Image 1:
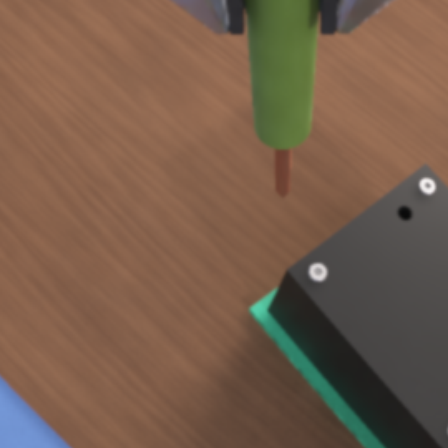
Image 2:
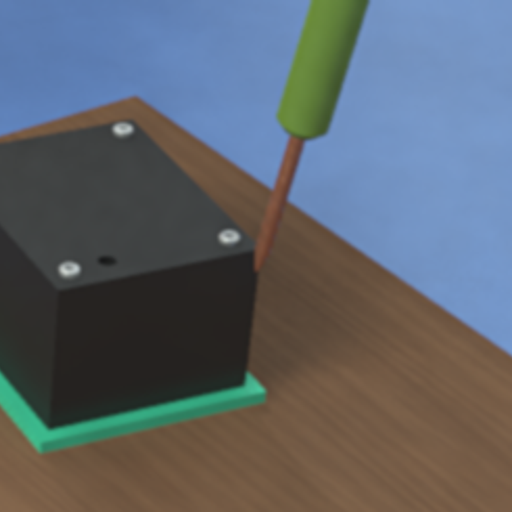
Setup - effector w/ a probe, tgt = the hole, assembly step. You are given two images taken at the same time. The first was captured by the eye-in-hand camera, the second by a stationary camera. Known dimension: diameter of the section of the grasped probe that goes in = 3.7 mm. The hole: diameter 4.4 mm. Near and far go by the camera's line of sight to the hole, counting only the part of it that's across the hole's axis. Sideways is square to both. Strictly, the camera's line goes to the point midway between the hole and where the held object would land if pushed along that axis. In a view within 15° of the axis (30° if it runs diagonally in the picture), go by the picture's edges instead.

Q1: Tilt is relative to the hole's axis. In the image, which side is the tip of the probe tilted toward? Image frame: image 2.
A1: Left

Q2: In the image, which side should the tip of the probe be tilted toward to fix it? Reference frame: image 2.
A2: Right

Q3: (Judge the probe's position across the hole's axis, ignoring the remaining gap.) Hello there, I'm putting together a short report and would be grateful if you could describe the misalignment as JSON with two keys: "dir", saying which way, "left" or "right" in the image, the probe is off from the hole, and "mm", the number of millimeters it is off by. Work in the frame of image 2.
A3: {"dir": "right", "mm": 33.6}

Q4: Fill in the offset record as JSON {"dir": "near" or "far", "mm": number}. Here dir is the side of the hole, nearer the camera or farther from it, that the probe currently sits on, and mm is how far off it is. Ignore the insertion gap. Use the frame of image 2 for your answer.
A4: {"dir": "near", "mm": 5.5}

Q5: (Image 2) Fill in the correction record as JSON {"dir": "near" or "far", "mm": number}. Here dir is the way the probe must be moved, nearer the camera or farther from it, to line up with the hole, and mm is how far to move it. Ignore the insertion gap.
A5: {"dir": "far", "mm": 5.5}
